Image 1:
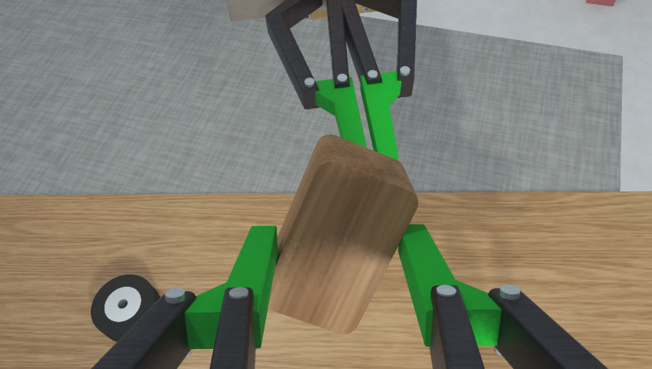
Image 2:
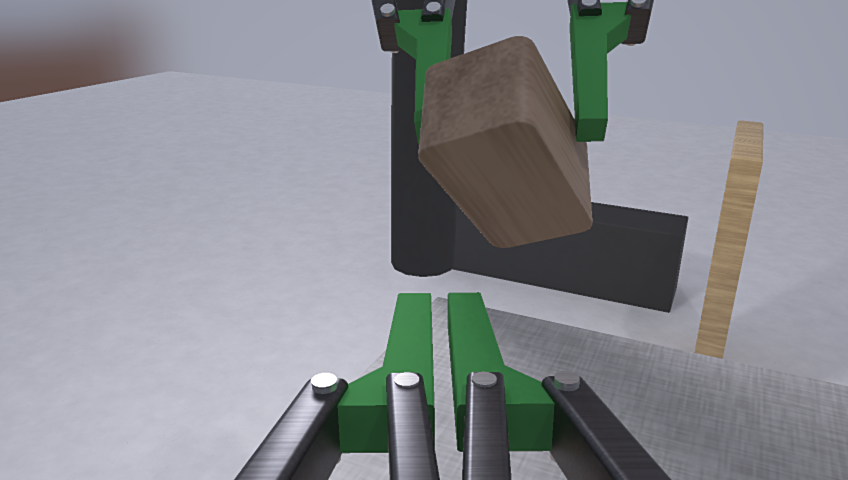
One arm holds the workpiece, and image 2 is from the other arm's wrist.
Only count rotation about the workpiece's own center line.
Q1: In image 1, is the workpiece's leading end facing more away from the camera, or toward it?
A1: Away
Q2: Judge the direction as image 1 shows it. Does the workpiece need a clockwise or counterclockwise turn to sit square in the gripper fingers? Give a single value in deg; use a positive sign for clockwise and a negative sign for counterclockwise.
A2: -22.8
